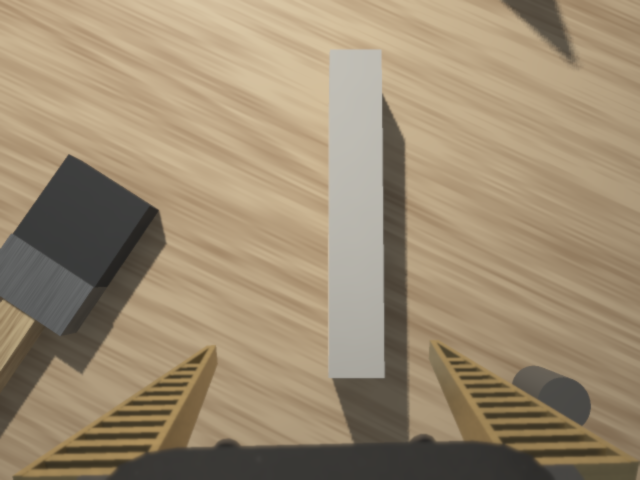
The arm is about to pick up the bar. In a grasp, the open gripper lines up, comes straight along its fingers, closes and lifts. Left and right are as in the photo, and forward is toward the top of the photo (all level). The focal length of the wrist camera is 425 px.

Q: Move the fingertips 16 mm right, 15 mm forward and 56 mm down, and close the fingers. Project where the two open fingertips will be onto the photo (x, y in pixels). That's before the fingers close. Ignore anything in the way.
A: (281, 299) and (431, 295)

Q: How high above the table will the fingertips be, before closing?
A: 11 mm

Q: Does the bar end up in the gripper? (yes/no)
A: yes

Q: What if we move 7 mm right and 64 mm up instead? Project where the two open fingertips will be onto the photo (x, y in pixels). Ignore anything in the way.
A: (166, 418) and (561, 408)

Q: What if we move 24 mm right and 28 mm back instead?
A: (290, 442) and (507, 437)

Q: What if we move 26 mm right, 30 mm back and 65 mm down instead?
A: (305, 395) and (451, 392)

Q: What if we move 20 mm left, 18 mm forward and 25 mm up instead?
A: (120, 301) and (375, 295)

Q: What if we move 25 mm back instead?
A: (215, 434) and (431, 429)

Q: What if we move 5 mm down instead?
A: (220, 352) and (425, 347)

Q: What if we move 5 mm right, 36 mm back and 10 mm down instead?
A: (236, 458) and (439, 453)
